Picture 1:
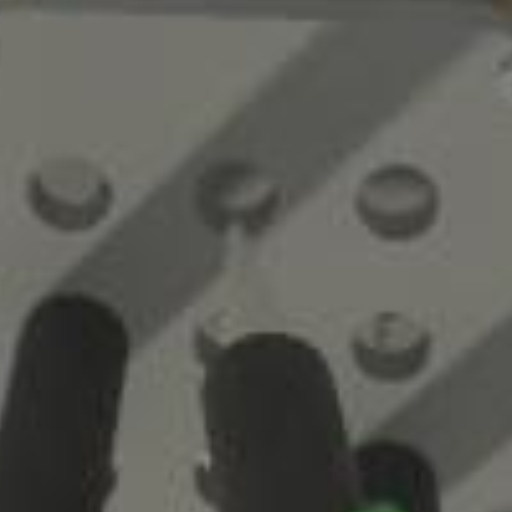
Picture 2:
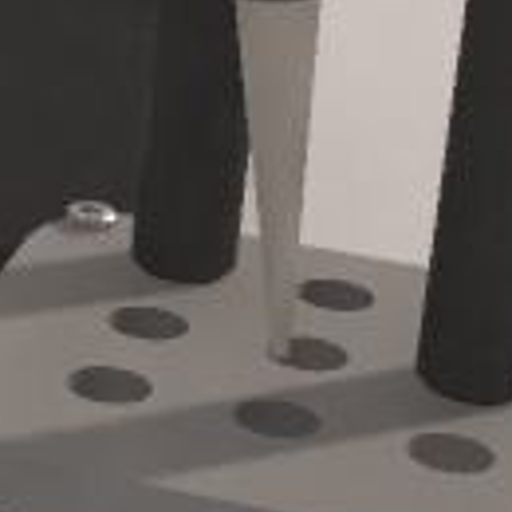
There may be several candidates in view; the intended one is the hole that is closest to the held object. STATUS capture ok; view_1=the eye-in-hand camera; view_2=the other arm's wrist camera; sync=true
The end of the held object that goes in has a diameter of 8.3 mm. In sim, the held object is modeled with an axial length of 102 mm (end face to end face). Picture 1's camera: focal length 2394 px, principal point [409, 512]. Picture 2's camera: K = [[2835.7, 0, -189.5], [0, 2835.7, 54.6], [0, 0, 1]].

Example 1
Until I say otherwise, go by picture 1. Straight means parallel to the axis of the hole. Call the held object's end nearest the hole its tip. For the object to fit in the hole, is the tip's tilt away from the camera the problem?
Yes
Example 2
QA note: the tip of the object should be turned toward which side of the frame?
Right
